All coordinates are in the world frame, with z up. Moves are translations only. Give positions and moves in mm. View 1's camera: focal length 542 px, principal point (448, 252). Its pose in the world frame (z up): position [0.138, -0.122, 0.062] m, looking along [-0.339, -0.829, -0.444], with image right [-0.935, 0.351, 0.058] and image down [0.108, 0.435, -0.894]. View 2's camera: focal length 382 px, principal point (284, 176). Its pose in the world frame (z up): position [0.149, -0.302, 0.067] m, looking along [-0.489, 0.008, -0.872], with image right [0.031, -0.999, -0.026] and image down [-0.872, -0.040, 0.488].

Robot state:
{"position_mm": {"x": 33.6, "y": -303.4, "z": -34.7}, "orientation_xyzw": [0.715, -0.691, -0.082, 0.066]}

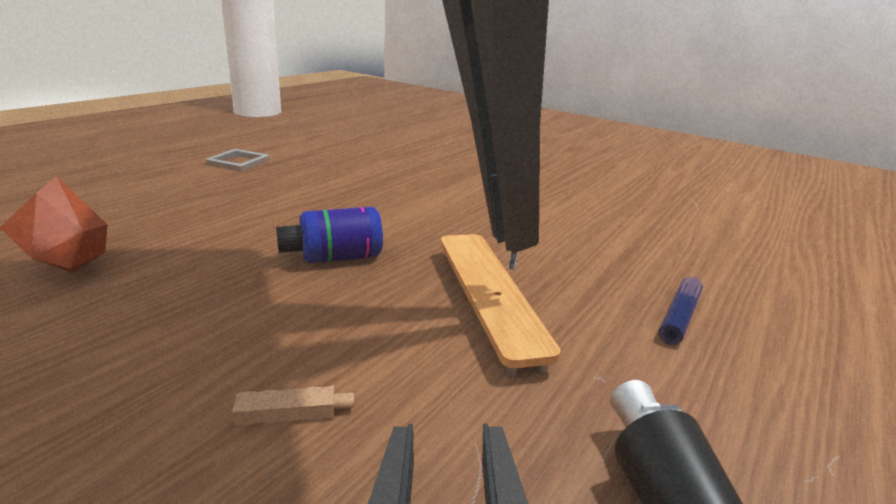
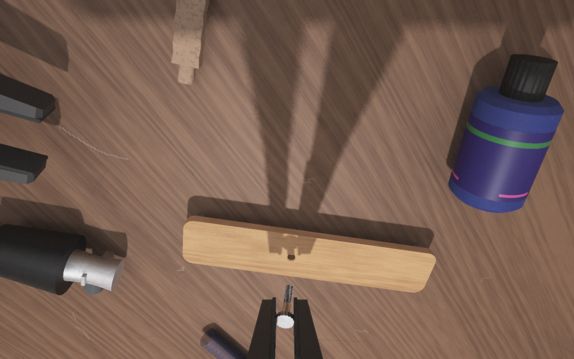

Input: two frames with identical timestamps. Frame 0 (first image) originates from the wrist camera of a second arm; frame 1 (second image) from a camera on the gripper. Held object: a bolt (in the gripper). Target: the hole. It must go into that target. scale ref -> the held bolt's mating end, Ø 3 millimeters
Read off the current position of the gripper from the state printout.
{"x": 33.6, "y": -303.4, "z": -34.7}
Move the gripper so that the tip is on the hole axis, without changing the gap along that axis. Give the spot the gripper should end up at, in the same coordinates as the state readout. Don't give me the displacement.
{"x": 38.7, "y": -303.8, "z": -34.7}
